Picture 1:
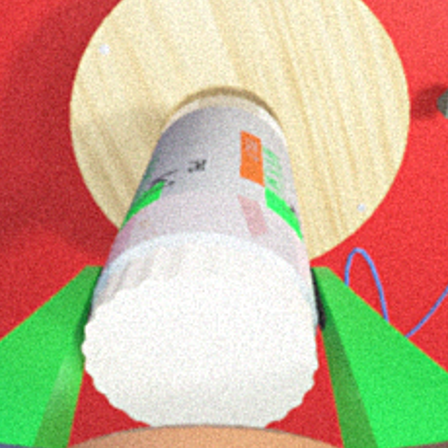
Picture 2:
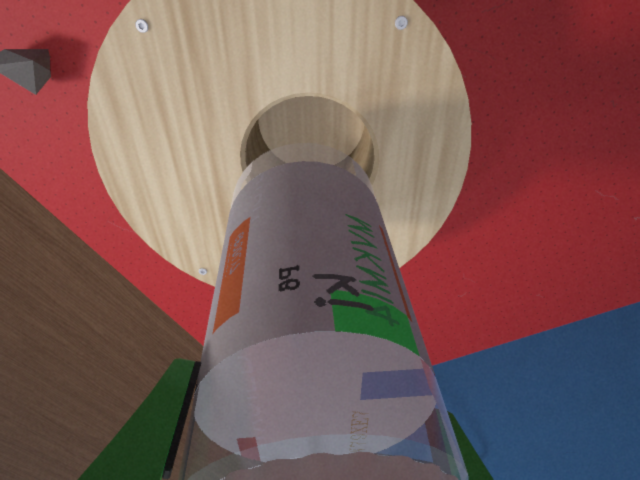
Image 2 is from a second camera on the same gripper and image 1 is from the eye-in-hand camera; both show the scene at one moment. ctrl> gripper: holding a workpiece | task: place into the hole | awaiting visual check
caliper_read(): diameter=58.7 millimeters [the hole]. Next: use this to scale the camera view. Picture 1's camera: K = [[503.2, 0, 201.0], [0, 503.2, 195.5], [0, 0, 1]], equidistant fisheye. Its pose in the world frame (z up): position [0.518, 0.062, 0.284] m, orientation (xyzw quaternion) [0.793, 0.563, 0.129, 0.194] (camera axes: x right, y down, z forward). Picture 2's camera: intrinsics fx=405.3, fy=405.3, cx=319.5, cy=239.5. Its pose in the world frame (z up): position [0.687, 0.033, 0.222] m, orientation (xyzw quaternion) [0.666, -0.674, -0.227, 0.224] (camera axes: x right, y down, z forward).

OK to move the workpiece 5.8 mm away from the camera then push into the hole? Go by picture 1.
Not yet. Swing the workpiece's rear end 4° right, pivoting on its leading end. Then make that move, and slide it straight in.
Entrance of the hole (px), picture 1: (220, 146)
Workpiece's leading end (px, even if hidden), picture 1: (222, 157)
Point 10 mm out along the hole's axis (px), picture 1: (221, 154)
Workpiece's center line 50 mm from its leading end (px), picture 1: (216, 214)
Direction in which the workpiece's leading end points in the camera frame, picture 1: [0.08, -0.46, 0.88]
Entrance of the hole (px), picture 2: (309, 162)
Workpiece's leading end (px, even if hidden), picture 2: (304, 206)
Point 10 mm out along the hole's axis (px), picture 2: (309, 173)
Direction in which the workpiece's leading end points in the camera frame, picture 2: [-0.07, -0.61, 0.79]
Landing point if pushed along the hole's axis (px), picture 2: (305, 173)
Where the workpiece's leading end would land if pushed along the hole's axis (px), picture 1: (221, 135)
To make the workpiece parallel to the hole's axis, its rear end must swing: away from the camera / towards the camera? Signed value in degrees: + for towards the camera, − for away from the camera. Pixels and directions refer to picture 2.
0
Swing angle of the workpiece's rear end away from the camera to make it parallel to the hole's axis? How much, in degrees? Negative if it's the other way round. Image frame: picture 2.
0
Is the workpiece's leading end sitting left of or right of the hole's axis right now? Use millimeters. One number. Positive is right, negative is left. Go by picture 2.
-1.5
